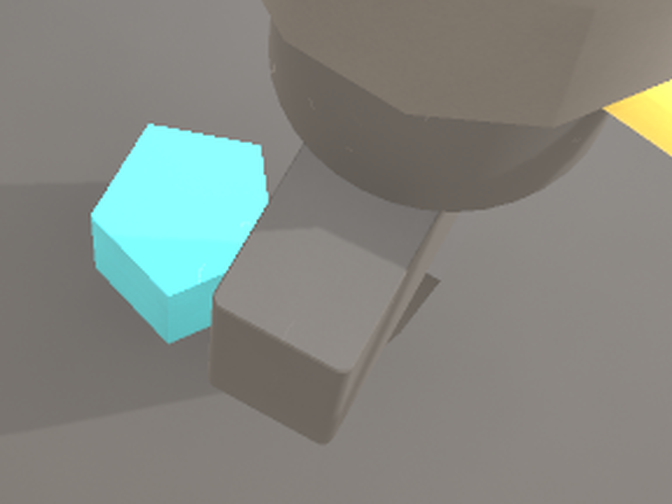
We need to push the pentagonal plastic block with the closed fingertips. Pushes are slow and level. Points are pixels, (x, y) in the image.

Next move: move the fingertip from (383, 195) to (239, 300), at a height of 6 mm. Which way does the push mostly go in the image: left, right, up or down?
left

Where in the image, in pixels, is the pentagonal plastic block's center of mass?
(187, 233)

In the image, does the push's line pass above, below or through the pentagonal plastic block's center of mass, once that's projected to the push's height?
Below it

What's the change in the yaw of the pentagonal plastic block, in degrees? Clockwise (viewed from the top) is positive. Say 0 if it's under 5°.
36
